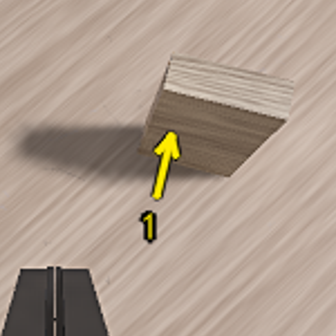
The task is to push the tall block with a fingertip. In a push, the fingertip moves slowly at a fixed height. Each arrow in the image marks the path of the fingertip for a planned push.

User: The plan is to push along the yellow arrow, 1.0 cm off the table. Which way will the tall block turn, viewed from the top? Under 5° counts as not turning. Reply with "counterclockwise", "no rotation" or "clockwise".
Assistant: clockwise
